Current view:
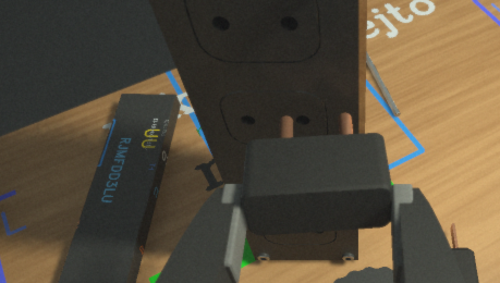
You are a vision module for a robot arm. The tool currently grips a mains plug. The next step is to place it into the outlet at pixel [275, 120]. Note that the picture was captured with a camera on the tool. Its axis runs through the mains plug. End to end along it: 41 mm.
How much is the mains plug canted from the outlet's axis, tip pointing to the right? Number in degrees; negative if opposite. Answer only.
-3
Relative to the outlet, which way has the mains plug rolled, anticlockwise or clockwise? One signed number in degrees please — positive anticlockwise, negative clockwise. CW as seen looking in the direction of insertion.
0
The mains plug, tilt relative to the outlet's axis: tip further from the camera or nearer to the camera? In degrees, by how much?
Further, 11 degrees
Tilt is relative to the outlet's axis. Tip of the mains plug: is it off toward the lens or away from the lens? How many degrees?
Away from the lens, 11°
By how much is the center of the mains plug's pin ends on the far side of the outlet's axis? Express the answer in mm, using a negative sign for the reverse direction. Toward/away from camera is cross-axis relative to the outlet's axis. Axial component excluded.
-10
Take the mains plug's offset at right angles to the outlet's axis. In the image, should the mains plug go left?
Yes
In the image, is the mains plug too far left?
No
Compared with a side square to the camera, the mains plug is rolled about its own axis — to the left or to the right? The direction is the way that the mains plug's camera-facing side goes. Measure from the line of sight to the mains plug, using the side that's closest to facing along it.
Left
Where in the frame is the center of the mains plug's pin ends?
[315, 118]
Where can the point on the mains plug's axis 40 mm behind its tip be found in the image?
[319, 211]
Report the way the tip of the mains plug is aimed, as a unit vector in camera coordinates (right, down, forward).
[-0.08, -0.75, 0.65]
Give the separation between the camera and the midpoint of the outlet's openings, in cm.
18.1 cm
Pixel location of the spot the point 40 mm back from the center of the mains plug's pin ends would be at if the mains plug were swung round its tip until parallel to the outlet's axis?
[309, 225]
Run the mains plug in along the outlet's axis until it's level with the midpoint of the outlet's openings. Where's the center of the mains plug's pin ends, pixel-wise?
[316, 104]
